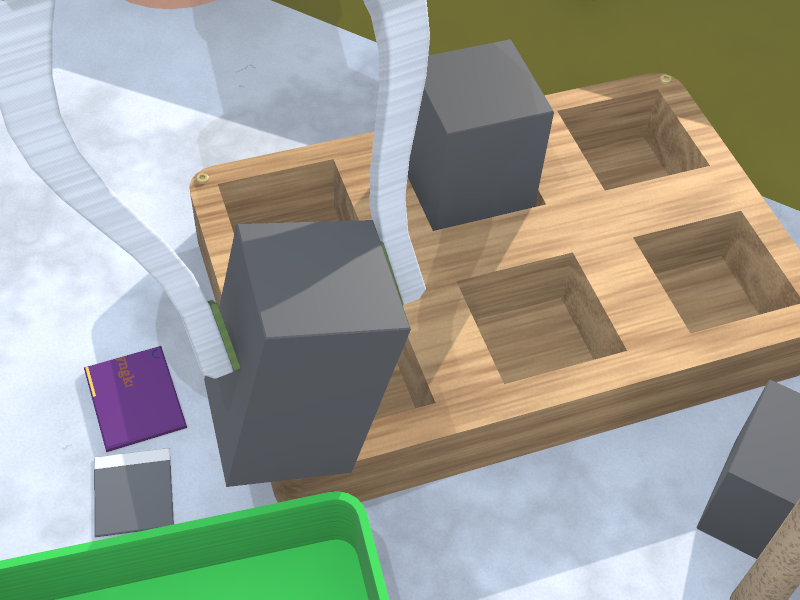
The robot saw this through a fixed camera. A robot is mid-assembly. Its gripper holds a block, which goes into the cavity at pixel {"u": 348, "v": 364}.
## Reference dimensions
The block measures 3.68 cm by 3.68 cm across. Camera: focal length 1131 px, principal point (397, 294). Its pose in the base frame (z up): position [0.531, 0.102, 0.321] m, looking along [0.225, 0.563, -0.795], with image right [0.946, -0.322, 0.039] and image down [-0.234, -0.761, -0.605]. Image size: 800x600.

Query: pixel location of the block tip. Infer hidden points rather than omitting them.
(276, 426)
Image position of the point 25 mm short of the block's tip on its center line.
(291, 376)
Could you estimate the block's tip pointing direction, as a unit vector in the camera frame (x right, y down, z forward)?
[-0.25, 0.64, 0.73]
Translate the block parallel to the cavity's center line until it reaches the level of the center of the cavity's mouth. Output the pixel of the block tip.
(277, 434)
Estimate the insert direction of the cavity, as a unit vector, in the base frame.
[0.00, 0.00, -1.00]
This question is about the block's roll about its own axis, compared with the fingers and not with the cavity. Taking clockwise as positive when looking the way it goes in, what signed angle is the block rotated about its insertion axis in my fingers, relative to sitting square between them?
10°
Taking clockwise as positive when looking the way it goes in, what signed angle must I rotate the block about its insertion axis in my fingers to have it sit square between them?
-10°
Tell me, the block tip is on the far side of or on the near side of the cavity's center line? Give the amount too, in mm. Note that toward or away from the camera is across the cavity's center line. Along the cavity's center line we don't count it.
23.5 mm to the near side
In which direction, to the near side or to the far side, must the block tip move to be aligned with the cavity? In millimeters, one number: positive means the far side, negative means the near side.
+23.5
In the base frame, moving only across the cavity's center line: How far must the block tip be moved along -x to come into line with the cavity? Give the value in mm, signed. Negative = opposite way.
-27.5
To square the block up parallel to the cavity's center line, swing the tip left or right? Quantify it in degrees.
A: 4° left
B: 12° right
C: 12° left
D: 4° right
B
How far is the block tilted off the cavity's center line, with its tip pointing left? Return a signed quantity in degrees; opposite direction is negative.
+12
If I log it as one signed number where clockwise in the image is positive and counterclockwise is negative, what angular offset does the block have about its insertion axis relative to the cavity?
3°
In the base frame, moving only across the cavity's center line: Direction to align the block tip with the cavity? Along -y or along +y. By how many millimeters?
17.2 mm +y
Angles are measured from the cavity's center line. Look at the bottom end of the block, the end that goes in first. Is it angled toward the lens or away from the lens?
toward
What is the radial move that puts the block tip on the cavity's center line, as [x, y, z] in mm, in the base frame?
[27.5, 17.2, 0.0]
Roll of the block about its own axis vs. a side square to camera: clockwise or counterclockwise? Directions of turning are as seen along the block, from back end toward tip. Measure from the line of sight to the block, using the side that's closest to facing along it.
Counterclockwise
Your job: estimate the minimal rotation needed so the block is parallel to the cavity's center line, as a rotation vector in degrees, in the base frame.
[0, -13, 0]
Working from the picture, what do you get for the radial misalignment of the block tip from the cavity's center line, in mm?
32.4
